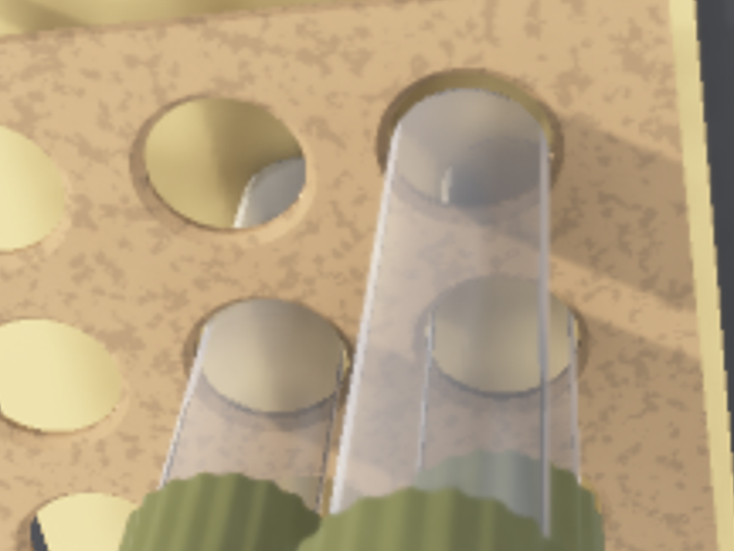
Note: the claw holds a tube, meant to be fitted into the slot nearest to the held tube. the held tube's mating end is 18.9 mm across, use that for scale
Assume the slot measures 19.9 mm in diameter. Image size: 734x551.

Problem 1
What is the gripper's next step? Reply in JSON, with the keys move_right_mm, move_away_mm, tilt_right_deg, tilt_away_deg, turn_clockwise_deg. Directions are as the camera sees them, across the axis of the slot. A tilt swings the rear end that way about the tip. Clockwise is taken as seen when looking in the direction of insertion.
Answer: {"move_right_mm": 0.0, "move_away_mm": -0.2, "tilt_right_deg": 1, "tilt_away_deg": 0, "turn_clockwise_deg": 0}
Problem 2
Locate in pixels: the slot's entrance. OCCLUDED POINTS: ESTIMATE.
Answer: x=470, y=149
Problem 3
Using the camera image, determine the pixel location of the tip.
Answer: x=470, y=151
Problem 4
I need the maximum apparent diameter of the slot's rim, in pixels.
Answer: 166
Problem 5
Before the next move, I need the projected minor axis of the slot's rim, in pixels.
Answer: 138
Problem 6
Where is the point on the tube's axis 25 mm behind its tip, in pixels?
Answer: x=458, y=287
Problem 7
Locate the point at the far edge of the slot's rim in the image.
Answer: x=465, y=216
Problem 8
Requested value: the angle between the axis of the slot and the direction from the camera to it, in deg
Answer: 34.3
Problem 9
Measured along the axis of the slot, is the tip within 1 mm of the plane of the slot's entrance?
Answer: yes
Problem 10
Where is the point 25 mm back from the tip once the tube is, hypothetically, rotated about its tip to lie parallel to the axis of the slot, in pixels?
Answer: x=461, y=287
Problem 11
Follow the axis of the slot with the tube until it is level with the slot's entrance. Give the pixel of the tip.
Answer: x=470, y=150
